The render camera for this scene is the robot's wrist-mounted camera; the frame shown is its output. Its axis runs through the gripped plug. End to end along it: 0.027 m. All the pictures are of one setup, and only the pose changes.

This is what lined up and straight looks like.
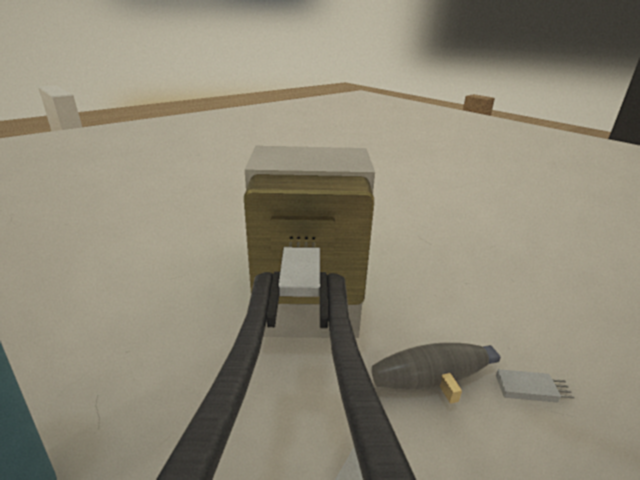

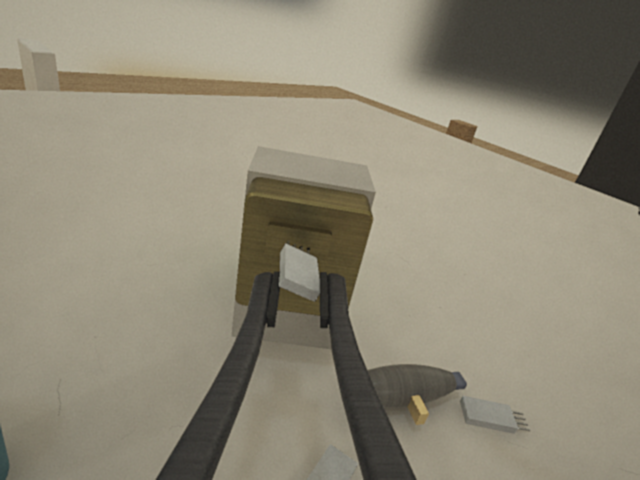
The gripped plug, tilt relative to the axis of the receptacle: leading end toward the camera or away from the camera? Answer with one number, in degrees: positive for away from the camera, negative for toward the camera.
5

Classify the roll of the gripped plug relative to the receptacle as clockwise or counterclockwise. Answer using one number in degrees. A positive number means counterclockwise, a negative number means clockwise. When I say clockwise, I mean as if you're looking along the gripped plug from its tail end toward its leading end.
-19

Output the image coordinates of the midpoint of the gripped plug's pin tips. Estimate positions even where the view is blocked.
(298, 246)

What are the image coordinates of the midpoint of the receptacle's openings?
(297, 247)

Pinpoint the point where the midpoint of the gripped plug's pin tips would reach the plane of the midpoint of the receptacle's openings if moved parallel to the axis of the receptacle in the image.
(298, 243)

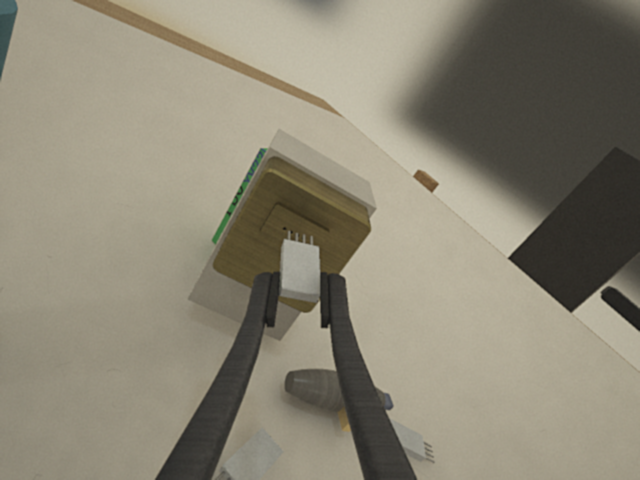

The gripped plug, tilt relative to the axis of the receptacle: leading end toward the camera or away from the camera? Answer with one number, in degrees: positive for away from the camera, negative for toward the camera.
-11

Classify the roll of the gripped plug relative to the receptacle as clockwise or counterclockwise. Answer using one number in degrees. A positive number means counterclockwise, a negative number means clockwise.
13

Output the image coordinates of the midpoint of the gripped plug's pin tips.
(300, 234)

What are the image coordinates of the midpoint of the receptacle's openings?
(294, 234)

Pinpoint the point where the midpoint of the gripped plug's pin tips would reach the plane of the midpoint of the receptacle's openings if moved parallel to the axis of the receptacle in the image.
(301, 223)

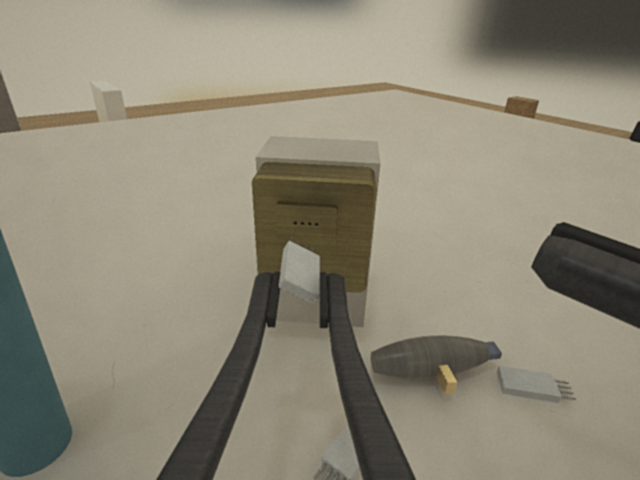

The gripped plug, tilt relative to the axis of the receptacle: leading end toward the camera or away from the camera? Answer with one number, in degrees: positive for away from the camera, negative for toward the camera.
1

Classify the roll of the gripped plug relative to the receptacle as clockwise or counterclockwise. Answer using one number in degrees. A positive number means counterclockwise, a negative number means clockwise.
-29

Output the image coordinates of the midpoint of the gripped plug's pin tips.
(302, 243)

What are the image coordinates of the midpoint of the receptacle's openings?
(306, 224)

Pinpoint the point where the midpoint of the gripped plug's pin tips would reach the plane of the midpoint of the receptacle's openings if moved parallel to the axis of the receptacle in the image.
(306, 227)

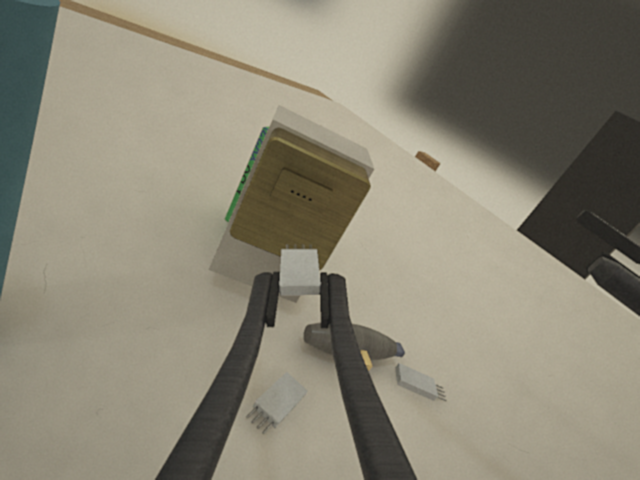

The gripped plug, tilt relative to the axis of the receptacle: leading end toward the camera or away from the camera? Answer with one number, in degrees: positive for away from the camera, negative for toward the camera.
3

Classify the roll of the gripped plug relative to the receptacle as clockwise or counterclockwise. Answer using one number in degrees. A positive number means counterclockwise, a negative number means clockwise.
25

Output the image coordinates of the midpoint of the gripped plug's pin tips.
(299, 245)

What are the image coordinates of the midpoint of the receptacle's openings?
(301, 196)

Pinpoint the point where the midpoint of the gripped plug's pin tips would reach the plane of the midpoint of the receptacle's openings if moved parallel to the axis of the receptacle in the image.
(301, 209)

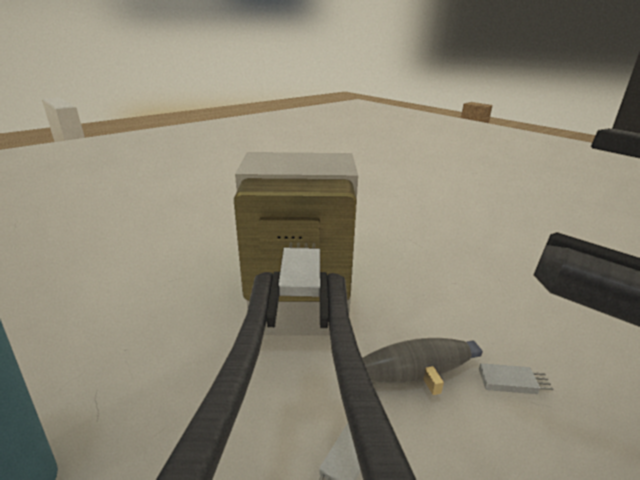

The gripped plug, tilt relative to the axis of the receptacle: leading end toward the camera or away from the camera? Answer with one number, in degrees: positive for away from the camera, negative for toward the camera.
0

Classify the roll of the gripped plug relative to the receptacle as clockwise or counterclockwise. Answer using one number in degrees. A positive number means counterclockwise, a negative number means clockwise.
-1

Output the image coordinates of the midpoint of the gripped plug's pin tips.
(302, 244)

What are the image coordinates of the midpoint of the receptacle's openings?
(289, 237)

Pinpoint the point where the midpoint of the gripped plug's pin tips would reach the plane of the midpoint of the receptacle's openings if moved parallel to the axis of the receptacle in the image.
(303, 229)

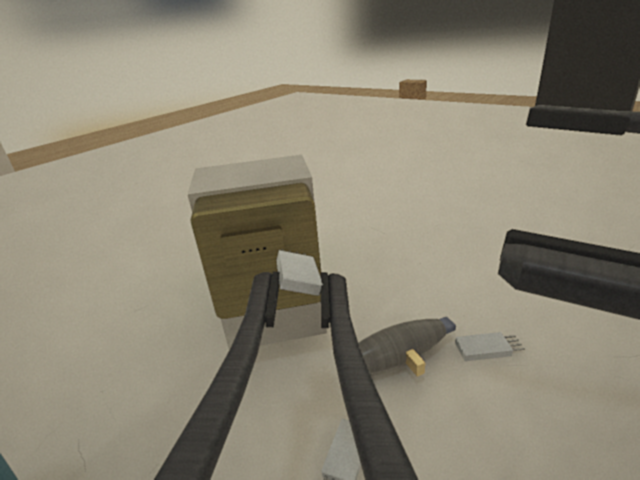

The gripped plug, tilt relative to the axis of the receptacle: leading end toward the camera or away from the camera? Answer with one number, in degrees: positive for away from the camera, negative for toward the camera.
9

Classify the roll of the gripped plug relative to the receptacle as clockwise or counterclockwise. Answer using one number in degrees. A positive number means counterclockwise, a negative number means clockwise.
-21

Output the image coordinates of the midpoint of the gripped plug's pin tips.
(293, 252)

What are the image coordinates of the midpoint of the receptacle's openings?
(254, 250)

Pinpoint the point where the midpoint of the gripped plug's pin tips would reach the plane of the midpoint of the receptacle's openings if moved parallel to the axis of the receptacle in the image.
(290, 238)

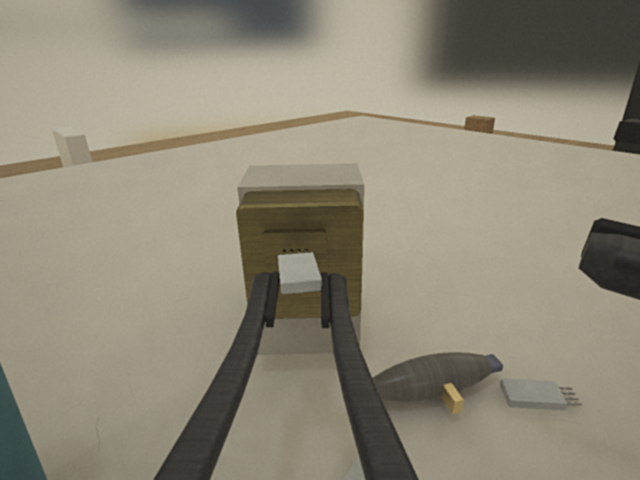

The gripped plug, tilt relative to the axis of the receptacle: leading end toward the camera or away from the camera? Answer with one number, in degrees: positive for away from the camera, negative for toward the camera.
8

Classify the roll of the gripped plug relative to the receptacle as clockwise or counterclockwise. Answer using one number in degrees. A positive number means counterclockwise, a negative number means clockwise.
0

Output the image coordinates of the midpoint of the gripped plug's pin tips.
(294, 252)

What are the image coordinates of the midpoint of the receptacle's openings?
(295, 251)

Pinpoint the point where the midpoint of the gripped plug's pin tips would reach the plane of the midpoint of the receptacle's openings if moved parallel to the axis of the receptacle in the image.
(294, 247)
